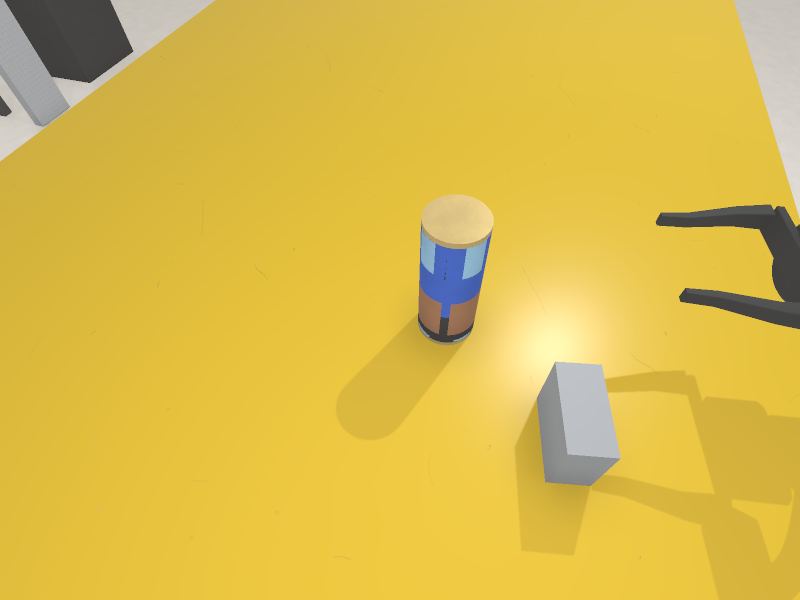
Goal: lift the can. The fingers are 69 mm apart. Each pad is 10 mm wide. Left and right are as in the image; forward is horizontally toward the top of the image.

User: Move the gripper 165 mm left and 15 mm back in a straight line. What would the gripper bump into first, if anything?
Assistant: The can
